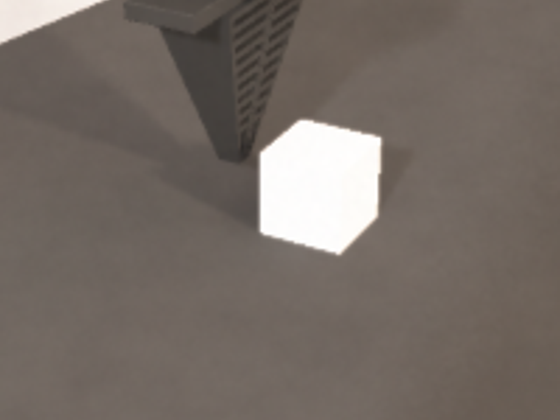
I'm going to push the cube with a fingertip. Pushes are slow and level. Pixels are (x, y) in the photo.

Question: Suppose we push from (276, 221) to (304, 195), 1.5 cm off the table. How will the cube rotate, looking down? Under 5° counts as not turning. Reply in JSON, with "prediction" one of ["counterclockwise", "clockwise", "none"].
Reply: {"prediction": "none"}
